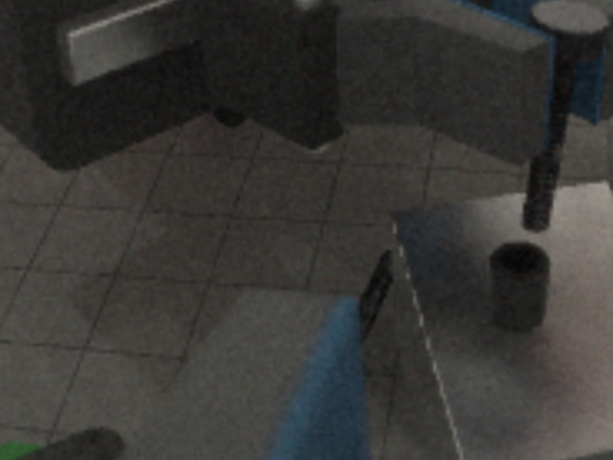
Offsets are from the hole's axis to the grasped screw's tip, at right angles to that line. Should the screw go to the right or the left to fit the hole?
It should go to the left.

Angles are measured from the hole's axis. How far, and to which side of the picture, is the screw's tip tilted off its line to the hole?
4.2° to the left

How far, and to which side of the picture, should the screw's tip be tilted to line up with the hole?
4.2° to the right

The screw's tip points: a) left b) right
a

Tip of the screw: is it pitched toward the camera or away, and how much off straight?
Toward, 6.6°

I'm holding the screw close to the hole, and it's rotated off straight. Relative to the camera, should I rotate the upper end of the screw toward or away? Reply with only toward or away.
toward

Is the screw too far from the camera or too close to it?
Too far from the camera, by 1.9 mm.
